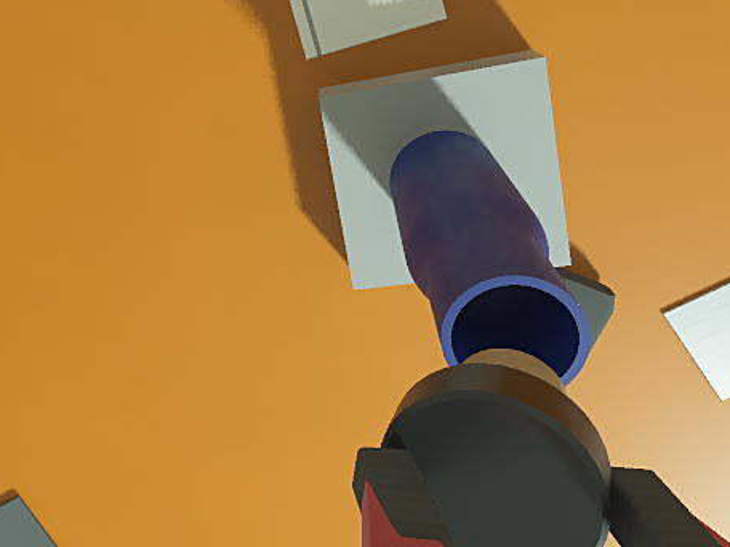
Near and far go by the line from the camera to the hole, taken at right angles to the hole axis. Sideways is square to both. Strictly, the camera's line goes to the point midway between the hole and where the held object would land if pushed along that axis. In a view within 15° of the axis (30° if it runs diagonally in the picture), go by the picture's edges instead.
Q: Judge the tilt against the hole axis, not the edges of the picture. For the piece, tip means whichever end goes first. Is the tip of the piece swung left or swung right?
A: It's swung right.

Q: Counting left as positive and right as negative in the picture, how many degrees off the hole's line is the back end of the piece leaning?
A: 14.2°

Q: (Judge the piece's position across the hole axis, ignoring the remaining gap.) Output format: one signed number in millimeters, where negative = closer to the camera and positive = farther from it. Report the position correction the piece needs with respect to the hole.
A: -2.1

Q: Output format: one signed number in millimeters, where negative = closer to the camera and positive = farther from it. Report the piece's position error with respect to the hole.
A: 2.1

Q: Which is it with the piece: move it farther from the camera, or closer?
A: Move it closer to the camera, 2.1 mm.

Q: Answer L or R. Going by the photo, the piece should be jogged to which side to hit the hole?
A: R

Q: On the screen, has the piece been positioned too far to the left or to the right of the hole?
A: It has been positioned too far to the left.

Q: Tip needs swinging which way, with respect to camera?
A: Toward the camera.
